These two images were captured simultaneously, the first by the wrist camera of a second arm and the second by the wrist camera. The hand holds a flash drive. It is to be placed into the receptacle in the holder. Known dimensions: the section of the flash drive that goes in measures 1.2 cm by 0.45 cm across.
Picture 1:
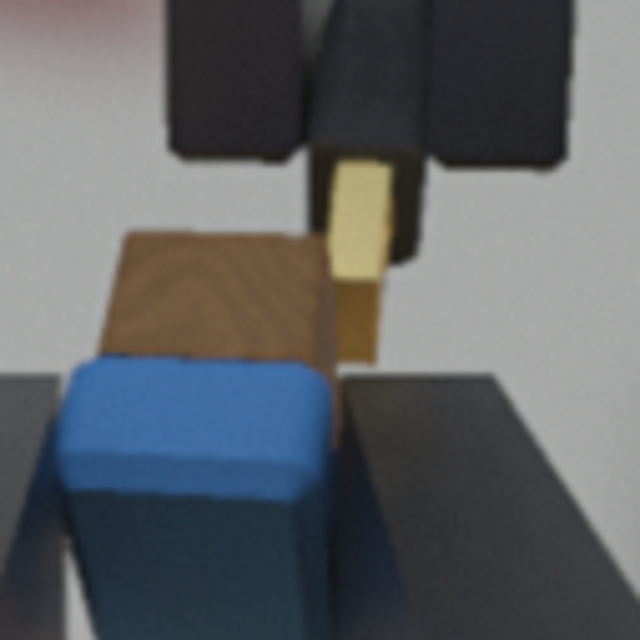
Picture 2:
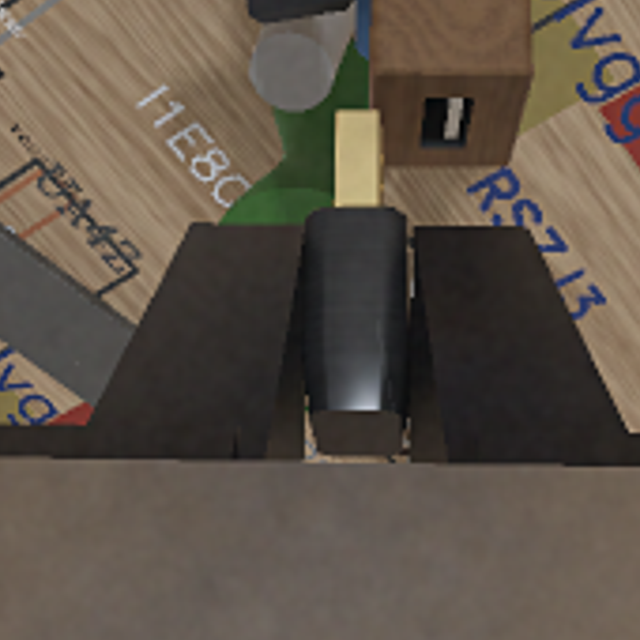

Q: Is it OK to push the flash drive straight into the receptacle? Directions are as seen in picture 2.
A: Not yet. Tilt the flash drive's rear end 6 deg away from the camera, pivoting on its tip. Roll it 3 deg clockwise, as seen from its rear end. Shift the flash drive 9.0 mm right. Then push it straight in.
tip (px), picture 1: (350, 324)
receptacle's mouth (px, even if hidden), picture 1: (238, 331)
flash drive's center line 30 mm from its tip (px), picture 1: (381, 52)
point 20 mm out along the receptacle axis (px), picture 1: (266, 161)
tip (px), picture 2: (360, 139)
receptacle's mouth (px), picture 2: (445, 124)
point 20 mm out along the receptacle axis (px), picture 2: (449, 305)
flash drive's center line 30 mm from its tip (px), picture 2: (357, 409)
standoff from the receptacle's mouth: 1.6 mm
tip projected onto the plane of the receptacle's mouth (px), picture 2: (360, 125)
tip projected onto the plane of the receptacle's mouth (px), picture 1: (349, 339)
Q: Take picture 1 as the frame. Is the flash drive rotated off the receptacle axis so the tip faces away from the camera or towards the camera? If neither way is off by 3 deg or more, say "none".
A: away
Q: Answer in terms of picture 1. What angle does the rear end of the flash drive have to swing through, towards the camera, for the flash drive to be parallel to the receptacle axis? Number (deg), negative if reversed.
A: -6
